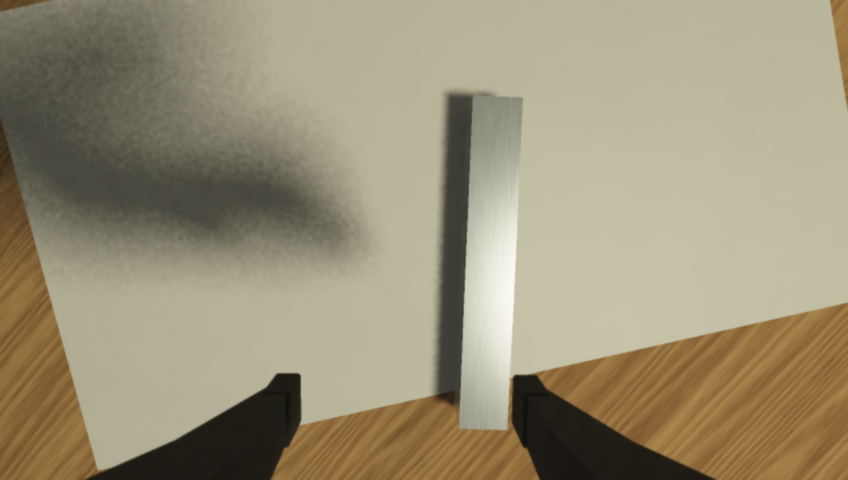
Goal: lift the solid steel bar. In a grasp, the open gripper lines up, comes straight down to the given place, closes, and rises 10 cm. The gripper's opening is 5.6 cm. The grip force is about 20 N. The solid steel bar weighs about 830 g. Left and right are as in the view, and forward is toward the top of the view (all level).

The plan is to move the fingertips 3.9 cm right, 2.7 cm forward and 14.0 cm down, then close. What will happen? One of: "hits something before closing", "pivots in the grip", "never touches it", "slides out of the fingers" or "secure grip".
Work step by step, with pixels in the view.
Open fingertips: (430, 248) and (541, 249)
Their height above the table: 0.9 cm
Way in: clear.
The fingers overlap it by 2.0 cm from their tips.
Width at the pads: 2.3 cm
Once gripped, the pads press on it head-on.
Weight: about 830 g
Center of mass: (486, 262), 0.6 cm horizontally from the middle of where it's gripped
The pads can hold that.
Answer: secure grip
